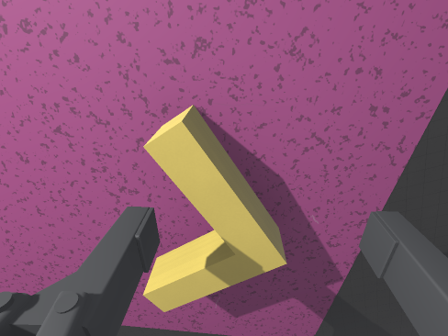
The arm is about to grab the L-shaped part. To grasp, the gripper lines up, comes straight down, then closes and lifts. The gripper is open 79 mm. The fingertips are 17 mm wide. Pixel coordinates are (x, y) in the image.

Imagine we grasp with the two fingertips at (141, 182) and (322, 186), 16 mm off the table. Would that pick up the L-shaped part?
Yes
